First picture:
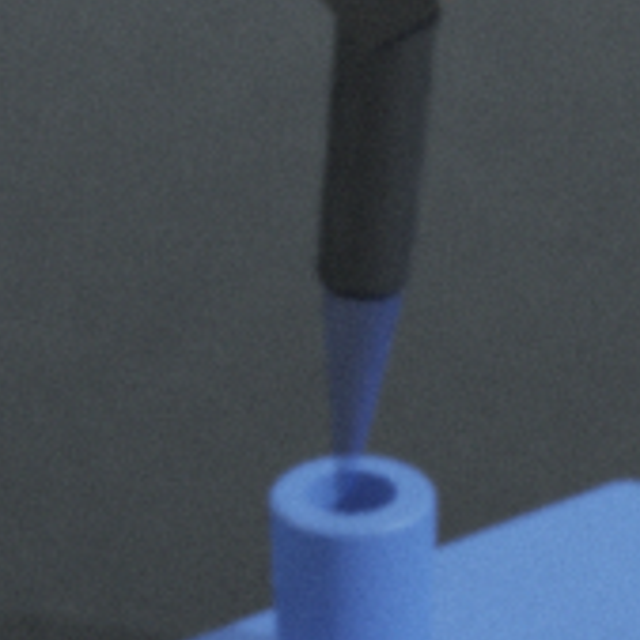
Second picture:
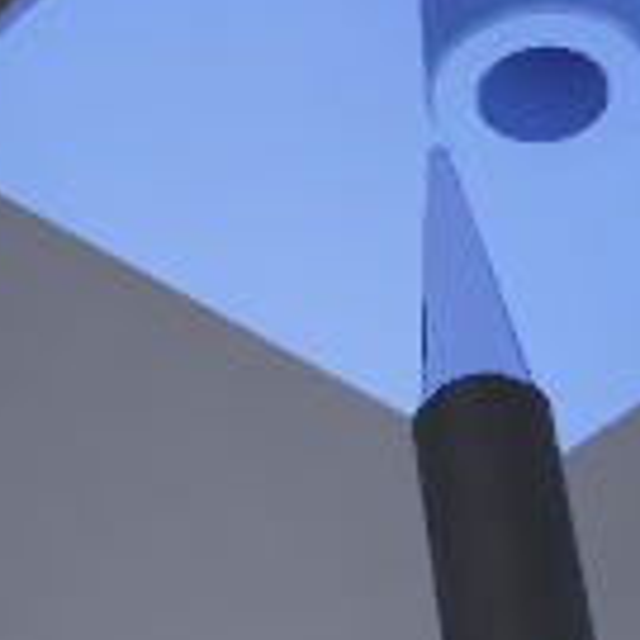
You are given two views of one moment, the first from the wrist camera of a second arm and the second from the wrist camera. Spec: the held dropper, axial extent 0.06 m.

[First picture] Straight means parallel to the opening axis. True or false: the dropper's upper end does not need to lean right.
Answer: true
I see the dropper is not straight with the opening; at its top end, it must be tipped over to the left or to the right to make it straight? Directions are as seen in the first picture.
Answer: It must be tipped to the left.
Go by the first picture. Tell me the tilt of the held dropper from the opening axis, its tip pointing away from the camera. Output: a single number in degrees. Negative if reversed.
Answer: -3
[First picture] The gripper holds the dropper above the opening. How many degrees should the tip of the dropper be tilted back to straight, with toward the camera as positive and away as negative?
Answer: -3°
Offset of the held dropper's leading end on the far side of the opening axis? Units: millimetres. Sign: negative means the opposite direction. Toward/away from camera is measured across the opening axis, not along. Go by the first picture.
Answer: -6.2
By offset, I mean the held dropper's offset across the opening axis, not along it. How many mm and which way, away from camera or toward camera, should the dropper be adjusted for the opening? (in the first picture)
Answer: 6.2 mm away from the camera.
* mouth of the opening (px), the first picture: (351, 492)
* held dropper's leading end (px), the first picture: (343, 490)
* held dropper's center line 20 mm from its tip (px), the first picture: (365, 250)
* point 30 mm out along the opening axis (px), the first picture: (345, 142)
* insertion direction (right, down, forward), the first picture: [0.05, 0.83, 0.55]
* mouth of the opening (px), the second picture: (543, 95)
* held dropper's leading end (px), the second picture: (437, 151)
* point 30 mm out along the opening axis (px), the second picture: (593, 528)
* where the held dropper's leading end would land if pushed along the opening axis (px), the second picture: (434, 108)
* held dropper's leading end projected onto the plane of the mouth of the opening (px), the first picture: (344, 529)
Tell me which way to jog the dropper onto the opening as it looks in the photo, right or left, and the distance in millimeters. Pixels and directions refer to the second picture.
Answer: Right, 6.3 millimeters
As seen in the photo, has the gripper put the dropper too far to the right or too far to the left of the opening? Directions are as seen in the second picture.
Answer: It has put it too far to the left.
